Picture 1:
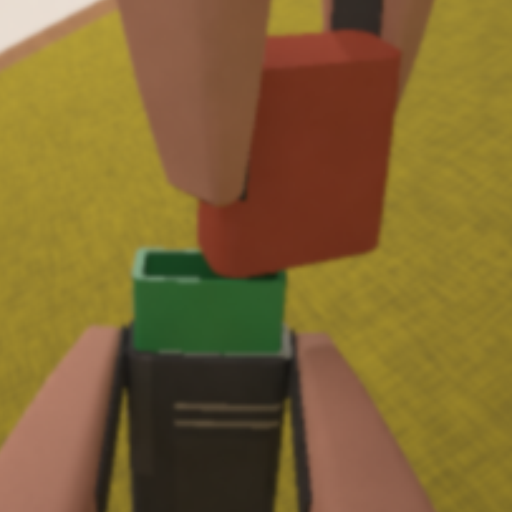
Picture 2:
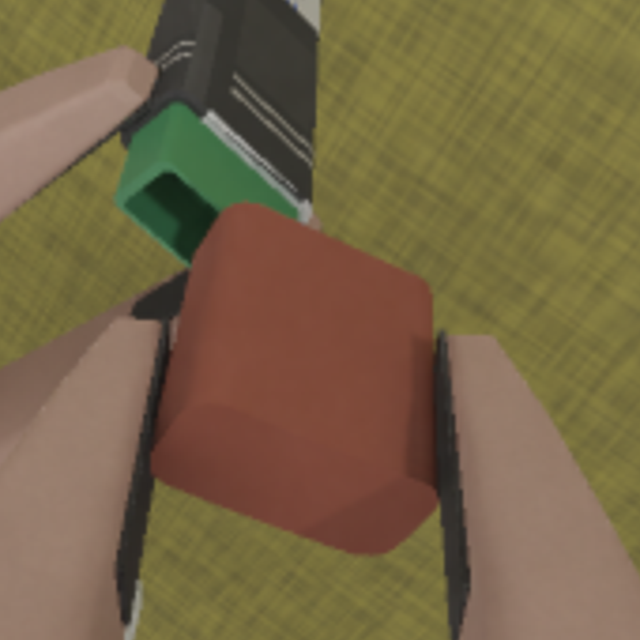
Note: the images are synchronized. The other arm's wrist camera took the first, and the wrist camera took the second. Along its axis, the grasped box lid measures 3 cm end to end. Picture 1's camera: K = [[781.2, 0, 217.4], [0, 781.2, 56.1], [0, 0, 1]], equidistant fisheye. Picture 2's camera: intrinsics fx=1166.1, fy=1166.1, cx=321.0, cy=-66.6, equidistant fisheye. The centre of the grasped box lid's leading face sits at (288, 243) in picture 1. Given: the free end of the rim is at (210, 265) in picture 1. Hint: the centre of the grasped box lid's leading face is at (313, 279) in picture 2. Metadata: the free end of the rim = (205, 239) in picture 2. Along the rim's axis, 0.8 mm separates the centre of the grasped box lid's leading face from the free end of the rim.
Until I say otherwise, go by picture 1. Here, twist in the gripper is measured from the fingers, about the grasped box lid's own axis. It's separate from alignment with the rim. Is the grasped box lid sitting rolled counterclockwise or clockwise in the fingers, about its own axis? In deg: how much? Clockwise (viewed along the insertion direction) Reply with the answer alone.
clockwise, 26°
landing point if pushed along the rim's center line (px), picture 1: (288, 248)
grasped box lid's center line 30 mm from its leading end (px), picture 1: (302, 51)
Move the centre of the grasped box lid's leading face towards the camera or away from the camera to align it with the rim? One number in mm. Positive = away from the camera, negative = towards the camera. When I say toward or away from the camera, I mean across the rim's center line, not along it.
-6.3
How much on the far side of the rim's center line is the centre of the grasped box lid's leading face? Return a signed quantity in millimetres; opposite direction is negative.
6.3
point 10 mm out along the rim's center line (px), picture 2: (196, 296)
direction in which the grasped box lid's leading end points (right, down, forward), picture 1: [-0.03, 0.95, 0.31]
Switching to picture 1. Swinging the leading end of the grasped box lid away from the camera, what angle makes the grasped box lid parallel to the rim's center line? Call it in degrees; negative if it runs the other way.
-3
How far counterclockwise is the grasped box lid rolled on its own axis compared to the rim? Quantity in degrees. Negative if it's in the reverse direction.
19
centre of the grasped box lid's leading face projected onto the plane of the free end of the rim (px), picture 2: (313, 275)
